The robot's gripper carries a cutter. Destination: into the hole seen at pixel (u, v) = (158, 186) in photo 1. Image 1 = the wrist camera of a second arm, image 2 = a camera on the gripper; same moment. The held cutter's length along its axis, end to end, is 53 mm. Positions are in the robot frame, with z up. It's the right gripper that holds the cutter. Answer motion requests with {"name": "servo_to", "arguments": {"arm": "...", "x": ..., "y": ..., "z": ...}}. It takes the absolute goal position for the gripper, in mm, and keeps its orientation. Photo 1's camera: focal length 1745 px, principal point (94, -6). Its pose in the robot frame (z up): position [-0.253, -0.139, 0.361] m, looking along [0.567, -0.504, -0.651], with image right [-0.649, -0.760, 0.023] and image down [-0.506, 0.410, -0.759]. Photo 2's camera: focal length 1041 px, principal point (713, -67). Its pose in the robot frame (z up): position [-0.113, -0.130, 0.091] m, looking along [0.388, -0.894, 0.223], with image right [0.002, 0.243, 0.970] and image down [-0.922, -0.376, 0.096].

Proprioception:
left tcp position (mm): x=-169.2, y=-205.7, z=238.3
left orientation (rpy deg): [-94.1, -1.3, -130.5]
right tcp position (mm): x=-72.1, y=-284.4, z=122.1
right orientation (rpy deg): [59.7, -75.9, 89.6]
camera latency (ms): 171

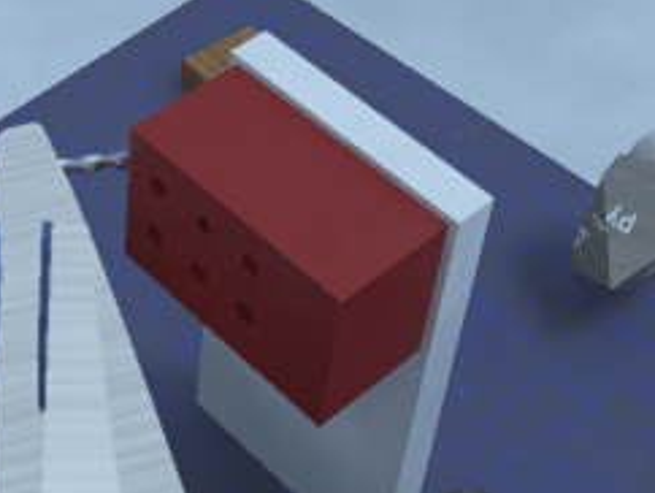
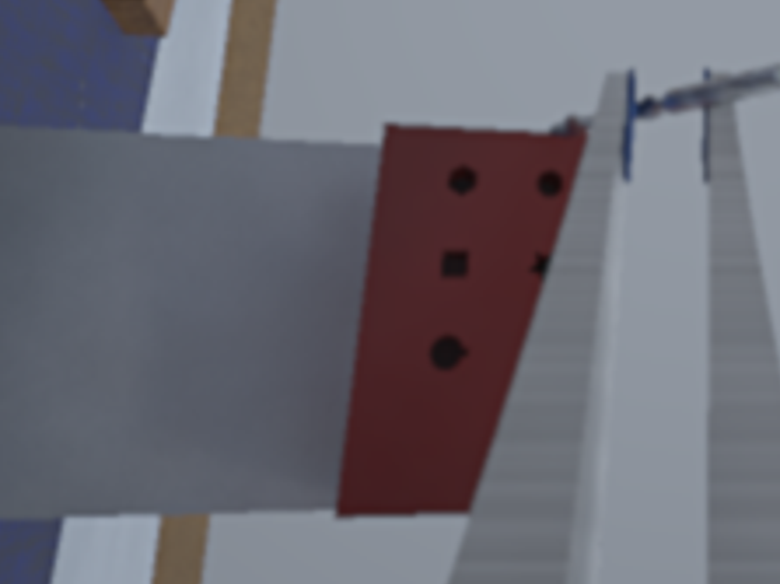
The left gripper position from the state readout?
x=-169.2, y=-205.7, z=238.3

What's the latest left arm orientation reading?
[-94.1, -1.3, -130.5]

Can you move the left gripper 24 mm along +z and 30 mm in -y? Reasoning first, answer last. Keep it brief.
Now at x=-169.2, y=-205.7, z=238.3
Move by x=0.0, y=-30.0, z=24.0
x: -169.2 + 0.0 = -169.2
y: -205.7 - 30.0 = -235.7
z: 238.3 + 24.0 = 262.3
So: {"name": "servo_to", "arguments": {"arm": "left", "x": -169.2, "y": -235.7, "z": 262.3}}
